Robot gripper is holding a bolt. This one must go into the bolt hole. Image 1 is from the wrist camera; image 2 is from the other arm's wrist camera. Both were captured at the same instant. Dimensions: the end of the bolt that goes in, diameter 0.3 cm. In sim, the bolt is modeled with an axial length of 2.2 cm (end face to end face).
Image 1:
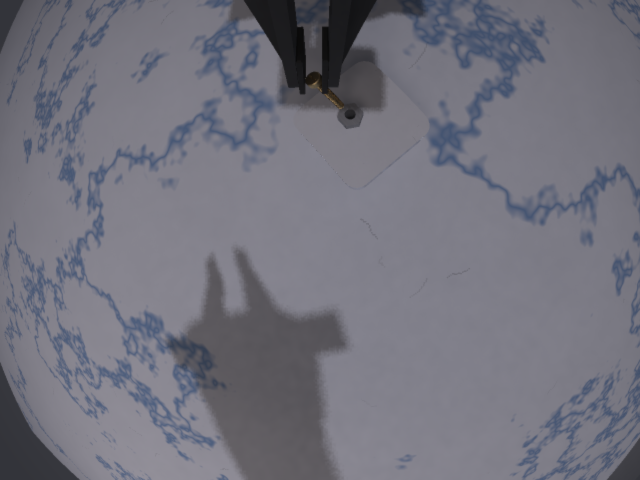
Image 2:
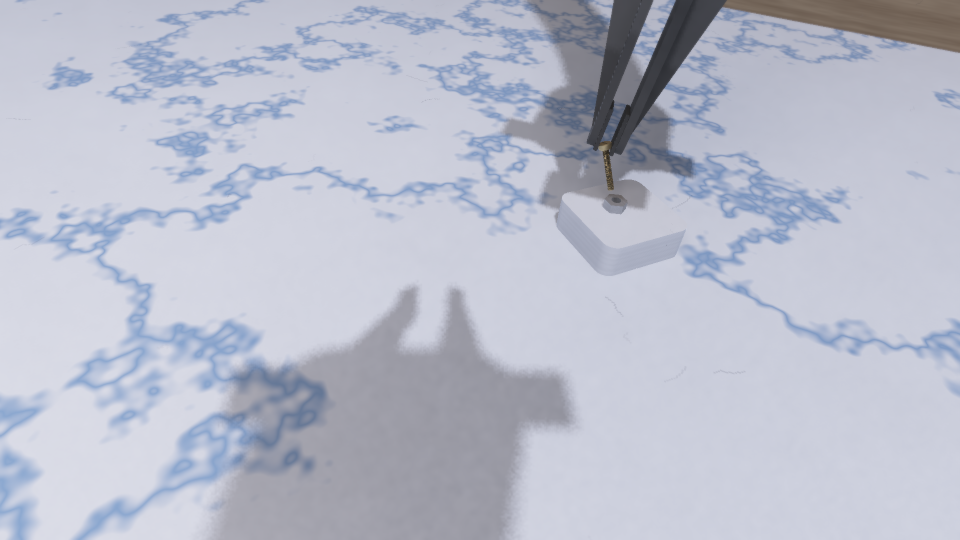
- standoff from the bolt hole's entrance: 3.3 mm
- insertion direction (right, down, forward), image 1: [0.15, -0.12, 0.98]
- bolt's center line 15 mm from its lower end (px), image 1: [322, 87]
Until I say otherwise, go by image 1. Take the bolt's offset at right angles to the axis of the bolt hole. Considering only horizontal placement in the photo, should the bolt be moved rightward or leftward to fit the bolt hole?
It should be moved rightward.
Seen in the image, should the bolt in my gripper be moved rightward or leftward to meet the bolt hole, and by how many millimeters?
Rightward, 2.9 mm
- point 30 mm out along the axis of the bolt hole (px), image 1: [345, 83]
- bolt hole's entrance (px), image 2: [616, 200]
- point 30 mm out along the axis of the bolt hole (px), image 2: [633, 140]
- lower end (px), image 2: [610, 189]
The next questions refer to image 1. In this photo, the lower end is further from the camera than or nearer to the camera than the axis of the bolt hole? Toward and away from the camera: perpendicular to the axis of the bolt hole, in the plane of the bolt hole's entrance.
further
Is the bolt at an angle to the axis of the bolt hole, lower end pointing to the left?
no
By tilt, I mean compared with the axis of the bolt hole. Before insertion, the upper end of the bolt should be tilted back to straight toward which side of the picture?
Right
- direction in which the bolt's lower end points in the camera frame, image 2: [0.24, 0.85, 0.47]
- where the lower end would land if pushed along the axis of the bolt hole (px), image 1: [341, 108]
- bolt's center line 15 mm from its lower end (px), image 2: [606, 158]
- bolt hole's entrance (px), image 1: [350, 114]
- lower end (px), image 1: [340, 105]
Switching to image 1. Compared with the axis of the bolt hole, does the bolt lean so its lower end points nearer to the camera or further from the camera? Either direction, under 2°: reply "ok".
nearer
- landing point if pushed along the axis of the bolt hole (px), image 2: [609, 195]
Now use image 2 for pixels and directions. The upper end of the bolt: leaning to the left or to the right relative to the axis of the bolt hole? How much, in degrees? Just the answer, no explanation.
21° left
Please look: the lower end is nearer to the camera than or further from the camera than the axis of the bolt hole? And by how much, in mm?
2.4 mm further
